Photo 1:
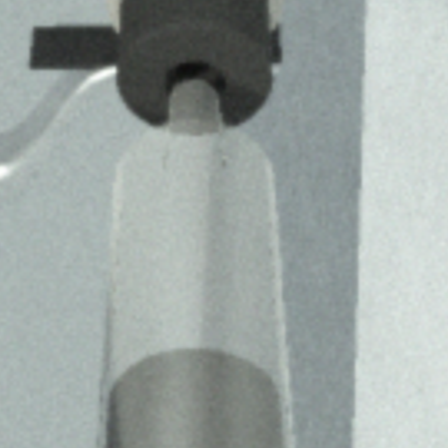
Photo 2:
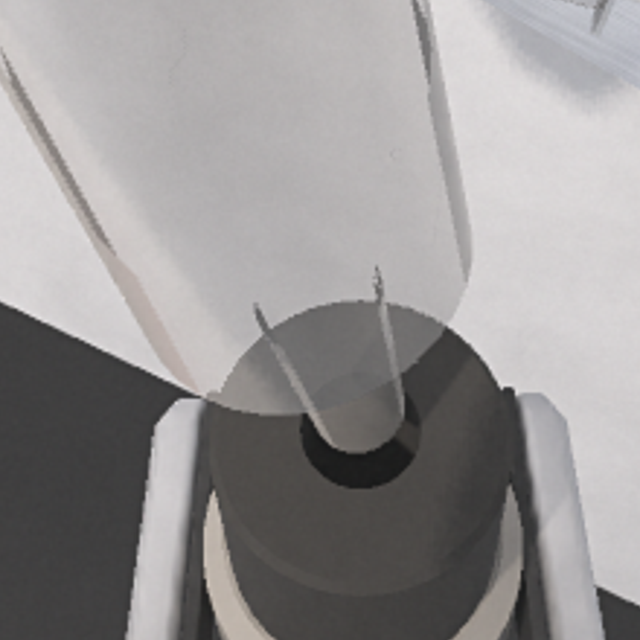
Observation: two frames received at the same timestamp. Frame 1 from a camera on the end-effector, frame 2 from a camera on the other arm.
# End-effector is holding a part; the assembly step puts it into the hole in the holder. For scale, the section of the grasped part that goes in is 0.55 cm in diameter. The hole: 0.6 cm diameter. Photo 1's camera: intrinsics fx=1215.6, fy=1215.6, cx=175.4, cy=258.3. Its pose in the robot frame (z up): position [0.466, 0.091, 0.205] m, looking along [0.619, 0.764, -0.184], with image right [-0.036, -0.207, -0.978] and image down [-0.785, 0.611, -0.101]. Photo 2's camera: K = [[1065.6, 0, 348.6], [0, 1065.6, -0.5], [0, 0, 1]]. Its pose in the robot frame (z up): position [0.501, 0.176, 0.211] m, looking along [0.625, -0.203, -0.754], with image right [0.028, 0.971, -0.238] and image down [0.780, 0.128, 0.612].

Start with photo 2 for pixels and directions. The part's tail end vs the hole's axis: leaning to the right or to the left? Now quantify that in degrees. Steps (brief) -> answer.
Tip at (359, 407)
20 mm back along its center line: (259, 133)
If it were straight, that would be at (353, 127)
The difference has a component of 94.7 px to the left
At about 27.93 px/mm, that's 94.7 / 27.93 = 3.4 mm
Its tail end leans asin(3.4 / 20) = 10° that way, so its tip points to the right
Answer: left, 10 deg
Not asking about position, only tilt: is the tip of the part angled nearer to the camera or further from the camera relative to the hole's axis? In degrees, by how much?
0 deg
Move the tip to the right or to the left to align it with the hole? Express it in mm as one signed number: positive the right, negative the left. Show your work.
Tip at (359, 407), hole at (360, 428)
Gap along the axis ≈ 2.0 mm
Pushed straight in, it lands at (359, 428)
Its miss has a component of 1.0 px to the left
Scale that way ≈ 20.28 px/mm
Offset = 1.0 / 20.28 = 0.0 mm
Answer: 0.0
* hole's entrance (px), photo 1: (194, 84)
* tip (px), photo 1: (194, 99)
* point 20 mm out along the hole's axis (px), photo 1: (194, 249)
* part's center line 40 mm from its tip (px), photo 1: (194, 430)
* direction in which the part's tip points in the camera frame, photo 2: [0.19, 0.74, 0.65]
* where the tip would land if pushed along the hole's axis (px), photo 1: (194, 83)
